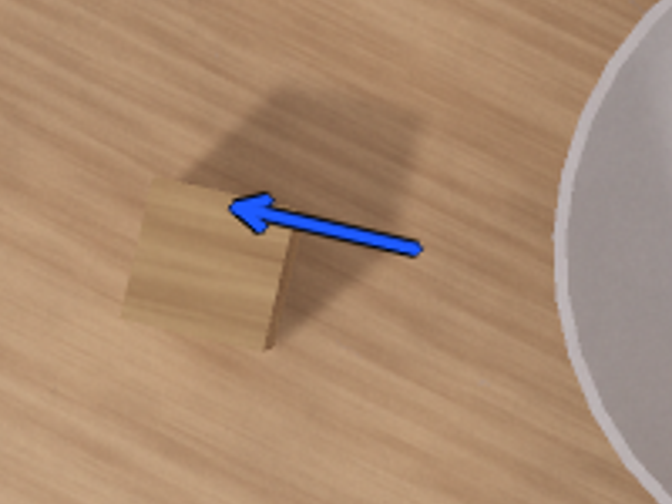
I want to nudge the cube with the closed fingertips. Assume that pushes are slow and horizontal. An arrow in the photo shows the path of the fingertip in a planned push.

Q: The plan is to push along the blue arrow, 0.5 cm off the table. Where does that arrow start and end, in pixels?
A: From (415, 249) to (237, 207)

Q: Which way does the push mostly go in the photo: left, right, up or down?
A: left

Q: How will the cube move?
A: It slides, and turns counterclockwise by about 30° (seen from above).
